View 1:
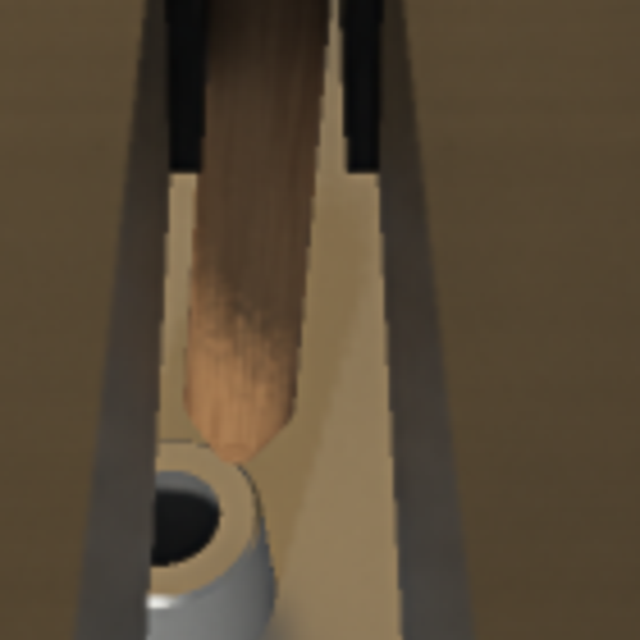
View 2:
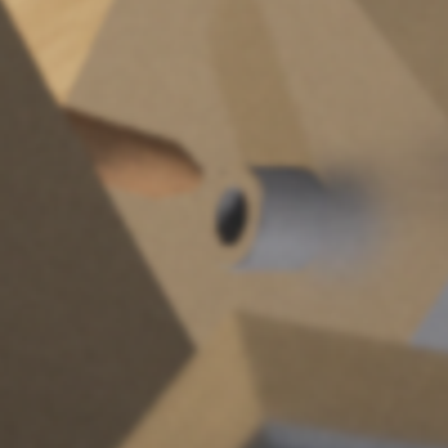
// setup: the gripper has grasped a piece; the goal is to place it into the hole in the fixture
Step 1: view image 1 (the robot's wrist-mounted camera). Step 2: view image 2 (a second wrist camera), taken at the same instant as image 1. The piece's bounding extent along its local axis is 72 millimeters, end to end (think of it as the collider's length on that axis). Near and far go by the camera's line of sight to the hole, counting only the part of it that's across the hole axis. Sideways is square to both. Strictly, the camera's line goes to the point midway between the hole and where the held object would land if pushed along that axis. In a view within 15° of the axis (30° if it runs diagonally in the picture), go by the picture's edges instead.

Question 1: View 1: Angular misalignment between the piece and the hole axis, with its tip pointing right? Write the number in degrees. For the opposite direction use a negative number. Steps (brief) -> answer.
Tip at (235,447)
20 mm back along its center line: (255,188)
If it were straight, that would be at (192,216)
The difference has a component of 67.5 px right
At about 18.52 px/mm, that's 67.5 / 18.52 = 3.6 mm
Its back end leans asin(3.6 / 20) = 10° that way, so its tip points left
Answer: -10

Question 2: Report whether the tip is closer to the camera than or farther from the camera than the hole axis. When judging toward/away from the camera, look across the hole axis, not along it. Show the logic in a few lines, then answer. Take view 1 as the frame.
View 1: tip at (235,447), hole at (165,517)
View 2: tip at (197,178), hole at (231,216)
Let g be the gap along the axis, d the offset away from view 1's camera, and s the offset to the right in view 1
s ≈ 4.9 mm
In view 1 it looks 2.8 mm out along the axis: 0.59 g + 0.81 d - 0.02 s = 2.8
In view 2 it looks 3.8 mm out along the axis: 0.86 g + 0.45 d - 0.25 s = 3.8
Solving: g = 6.4 mm, d = -1.1 mm
Answer: closer

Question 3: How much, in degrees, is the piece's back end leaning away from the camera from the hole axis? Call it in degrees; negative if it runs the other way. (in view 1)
4
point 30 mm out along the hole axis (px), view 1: (89,175)
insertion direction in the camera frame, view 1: [0.11, 0.80, 0.59]
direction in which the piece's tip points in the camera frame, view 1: [-0.06, 0.86, 0.51]
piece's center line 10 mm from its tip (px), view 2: (112,153)
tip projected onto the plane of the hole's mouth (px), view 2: (251,181)
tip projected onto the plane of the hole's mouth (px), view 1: (248,512)

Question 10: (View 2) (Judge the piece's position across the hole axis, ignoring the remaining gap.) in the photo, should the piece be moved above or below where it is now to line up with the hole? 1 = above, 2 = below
2
